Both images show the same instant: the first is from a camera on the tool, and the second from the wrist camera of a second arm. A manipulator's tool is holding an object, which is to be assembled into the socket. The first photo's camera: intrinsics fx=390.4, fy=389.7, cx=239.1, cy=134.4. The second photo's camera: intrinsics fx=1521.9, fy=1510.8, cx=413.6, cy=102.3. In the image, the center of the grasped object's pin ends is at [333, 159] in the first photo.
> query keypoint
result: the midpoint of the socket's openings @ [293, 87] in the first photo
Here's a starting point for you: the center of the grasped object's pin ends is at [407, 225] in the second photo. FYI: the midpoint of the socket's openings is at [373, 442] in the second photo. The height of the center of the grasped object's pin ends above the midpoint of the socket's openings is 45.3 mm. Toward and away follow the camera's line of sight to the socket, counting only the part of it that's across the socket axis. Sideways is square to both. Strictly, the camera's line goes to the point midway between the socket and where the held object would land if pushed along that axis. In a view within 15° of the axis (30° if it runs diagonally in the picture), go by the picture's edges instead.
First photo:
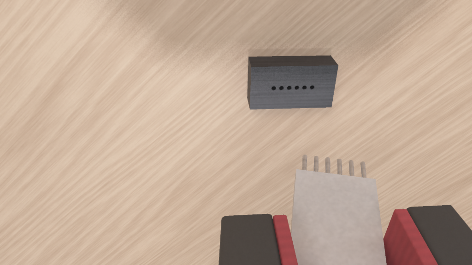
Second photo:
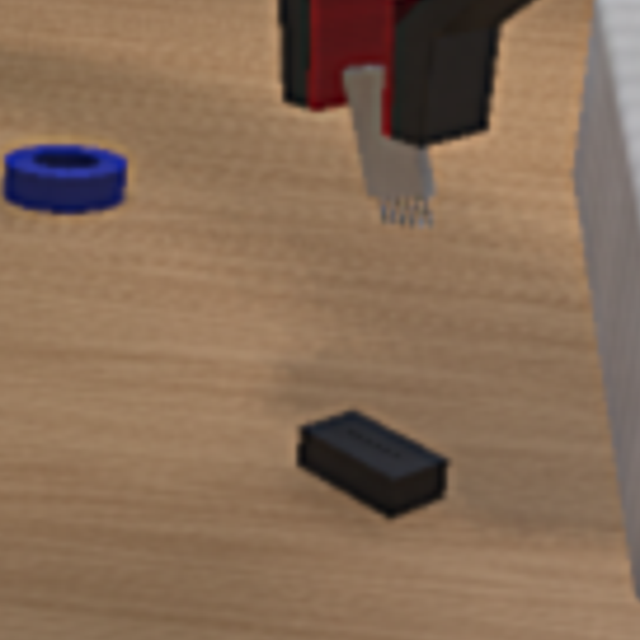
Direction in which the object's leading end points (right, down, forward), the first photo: [0.16, -0.65, 0.74]
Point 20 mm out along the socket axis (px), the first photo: [307, 118]
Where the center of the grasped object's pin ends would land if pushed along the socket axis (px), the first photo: [292, 76]
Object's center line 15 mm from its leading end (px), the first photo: [334, 213]
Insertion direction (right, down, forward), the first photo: [-0.08, -0.54, 0.84]
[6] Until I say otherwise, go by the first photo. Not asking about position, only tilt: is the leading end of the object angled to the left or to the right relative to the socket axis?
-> Right
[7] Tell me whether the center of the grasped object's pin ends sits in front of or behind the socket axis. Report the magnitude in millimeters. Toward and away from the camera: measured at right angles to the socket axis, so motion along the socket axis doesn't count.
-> 3.9 mm in front
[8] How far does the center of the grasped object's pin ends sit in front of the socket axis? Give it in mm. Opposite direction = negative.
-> 3.9
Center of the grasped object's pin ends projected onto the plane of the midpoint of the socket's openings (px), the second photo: [386, 436]
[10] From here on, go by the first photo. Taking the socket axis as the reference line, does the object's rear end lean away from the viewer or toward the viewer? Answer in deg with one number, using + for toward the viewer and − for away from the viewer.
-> -1
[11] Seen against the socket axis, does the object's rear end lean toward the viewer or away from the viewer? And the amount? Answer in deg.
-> 1° away
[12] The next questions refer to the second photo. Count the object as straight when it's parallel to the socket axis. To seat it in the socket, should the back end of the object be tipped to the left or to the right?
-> right
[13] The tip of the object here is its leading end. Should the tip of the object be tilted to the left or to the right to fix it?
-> The tip should be tilted to the left.
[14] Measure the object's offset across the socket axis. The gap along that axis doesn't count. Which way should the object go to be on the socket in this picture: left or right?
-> left
